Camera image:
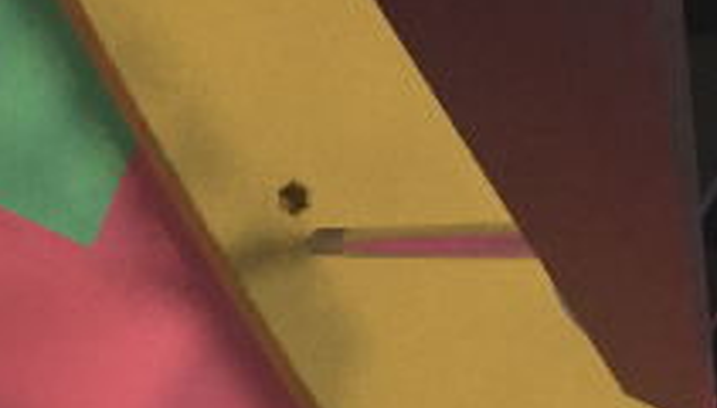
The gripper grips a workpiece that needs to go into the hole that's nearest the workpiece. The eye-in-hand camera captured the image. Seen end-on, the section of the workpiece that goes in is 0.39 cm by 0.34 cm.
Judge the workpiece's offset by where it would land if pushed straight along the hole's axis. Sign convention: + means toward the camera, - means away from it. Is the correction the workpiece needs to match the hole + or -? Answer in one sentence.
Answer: The correction is +.

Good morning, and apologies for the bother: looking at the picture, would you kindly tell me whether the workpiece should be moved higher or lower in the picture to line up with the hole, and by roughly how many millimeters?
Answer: Higher, by 5.8 mm

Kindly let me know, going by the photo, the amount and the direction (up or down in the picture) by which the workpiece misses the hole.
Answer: Down, 5.8 mm

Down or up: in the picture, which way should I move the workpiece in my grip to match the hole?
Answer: up

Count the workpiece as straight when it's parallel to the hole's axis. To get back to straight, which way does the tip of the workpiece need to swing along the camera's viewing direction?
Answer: Away from the camera

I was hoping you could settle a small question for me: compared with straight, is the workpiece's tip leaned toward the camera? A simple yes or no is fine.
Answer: Yes

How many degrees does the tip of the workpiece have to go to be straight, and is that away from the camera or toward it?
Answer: 6°, away from the camera
